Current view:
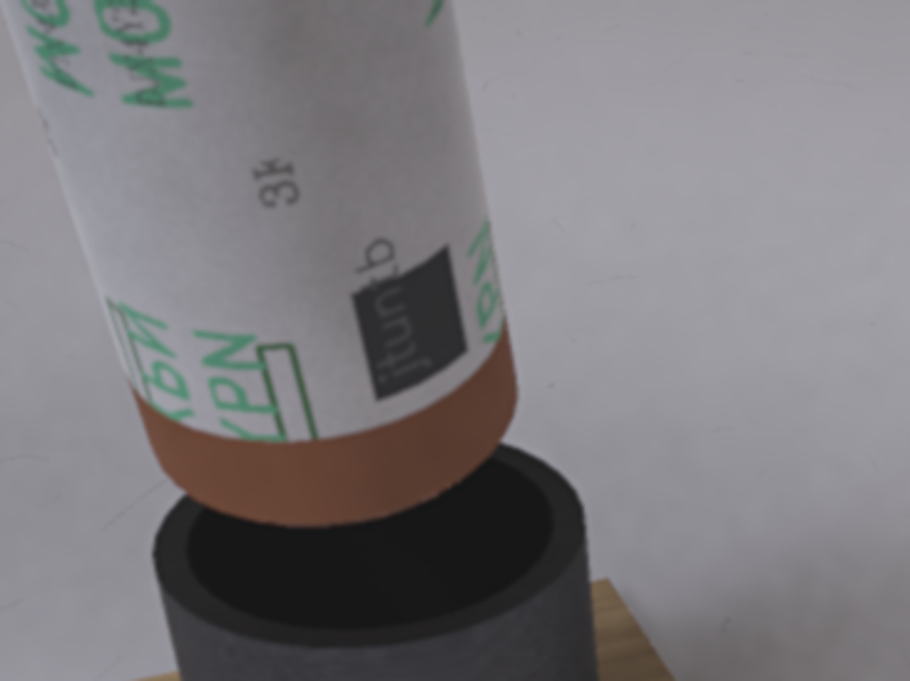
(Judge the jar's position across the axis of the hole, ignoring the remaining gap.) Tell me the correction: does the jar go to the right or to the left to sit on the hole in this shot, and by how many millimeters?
To the right, 1.8 millimeters
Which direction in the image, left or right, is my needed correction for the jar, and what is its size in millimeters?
Right, 1.8 mm
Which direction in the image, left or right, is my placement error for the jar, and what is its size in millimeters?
Left, 1.8 mm
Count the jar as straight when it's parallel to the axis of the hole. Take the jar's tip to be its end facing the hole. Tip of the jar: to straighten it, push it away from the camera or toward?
Toward
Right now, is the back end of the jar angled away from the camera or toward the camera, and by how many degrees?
Toward the camera, 8.6 degrees
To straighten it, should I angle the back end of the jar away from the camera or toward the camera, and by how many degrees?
Away from the camera, 8.6 degrees
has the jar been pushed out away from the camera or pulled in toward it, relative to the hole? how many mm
pushed out away from the camera, 2.2 mm
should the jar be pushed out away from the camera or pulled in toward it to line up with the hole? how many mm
pulled in toward the camera, 2.2 mm
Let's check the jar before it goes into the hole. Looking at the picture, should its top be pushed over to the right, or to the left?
Right
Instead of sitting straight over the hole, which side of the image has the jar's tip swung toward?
Right
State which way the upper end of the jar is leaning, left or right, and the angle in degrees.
Left, 4.0 degrees
